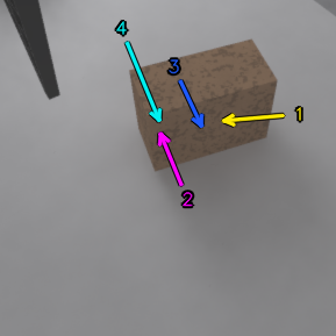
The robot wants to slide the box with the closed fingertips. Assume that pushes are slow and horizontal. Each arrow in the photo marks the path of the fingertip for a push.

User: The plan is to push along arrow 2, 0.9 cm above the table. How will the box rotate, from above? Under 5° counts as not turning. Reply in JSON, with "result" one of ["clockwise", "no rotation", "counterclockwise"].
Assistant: {"result": "clockwise"}
